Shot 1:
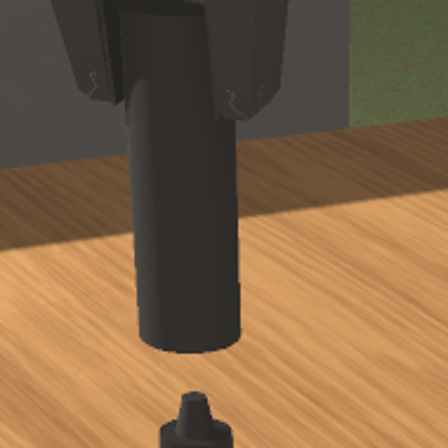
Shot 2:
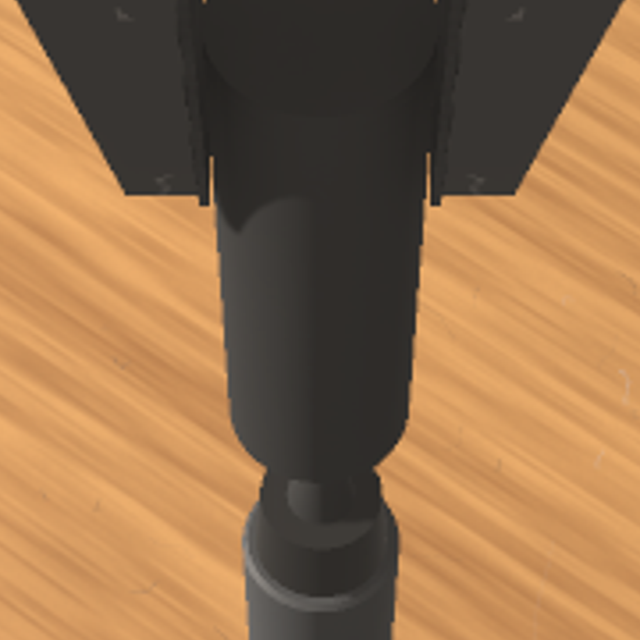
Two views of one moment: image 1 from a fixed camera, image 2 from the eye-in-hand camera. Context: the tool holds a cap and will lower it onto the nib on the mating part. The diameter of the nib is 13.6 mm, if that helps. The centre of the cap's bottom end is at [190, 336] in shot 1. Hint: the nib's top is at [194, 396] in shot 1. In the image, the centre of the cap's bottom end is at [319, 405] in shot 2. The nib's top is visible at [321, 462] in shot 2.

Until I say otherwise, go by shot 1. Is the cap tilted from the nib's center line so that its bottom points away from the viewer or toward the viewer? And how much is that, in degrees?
0°
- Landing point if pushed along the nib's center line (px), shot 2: [319, 462]
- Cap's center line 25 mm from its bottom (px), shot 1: [183, 179]

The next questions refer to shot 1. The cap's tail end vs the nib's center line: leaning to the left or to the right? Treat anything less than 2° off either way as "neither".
neither
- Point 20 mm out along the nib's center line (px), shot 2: [321, 346]
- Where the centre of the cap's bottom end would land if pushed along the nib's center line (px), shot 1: [193, 396]
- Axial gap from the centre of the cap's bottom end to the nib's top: 10 mm

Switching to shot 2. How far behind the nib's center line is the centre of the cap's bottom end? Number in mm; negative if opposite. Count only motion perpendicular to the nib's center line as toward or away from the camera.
0
